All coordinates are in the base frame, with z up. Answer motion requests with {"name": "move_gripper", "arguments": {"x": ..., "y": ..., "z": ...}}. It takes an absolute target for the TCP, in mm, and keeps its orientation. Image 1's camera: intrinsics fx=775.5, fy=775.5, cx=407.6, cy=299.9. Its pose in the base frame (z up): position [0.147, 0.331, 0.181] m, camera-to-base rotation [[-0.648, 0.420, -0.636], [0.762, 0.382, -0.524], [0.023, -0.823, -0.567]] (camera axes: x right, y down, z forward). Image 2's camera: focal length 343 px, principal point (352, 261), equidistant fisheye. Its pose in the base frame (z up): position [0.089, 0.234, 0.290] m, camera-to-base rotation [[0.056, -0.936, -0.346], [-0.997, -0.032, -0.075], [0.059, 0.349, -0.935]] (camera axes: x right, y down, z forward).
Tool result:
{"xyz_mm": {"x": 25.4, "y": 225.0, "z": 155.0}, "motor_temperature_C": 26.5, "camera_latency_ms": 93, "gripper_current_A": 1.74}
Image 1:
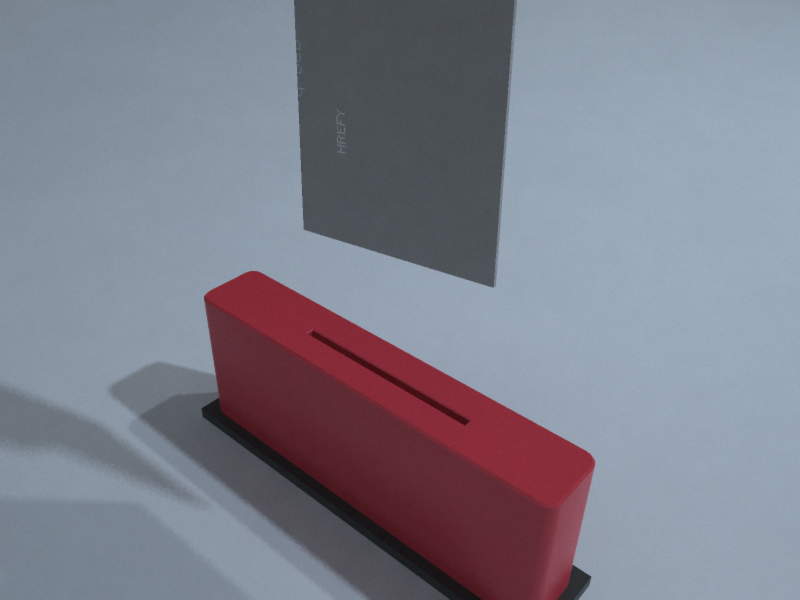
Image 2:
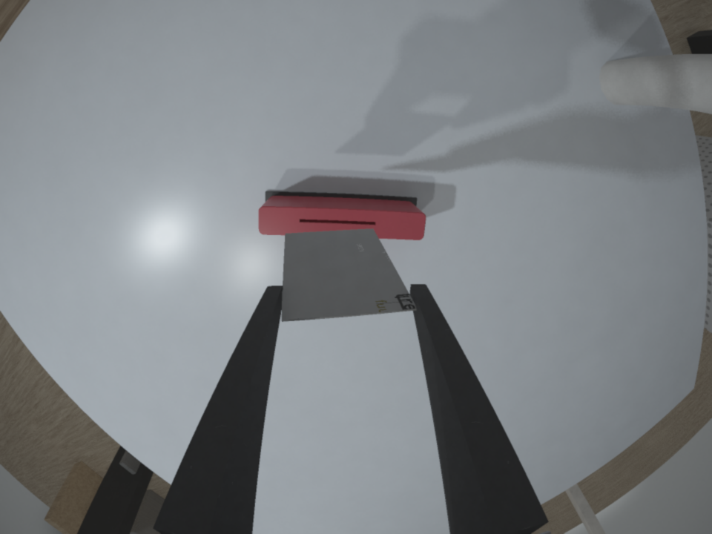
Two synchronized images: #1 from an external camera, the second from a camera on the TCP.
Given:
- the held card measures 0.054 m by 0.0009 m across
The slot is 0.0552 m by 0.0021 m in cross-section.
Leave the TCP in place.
{"name": "move_gripper", "arguments": {"x": 25.4, "y": 225.0, "z": 155.0}}
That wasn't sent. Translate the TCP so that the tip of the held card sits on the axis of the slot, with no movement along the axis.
{"name": "move_gripper", "arguments": {"x": 21.6, "y": 219.1, "z": 155.0}}
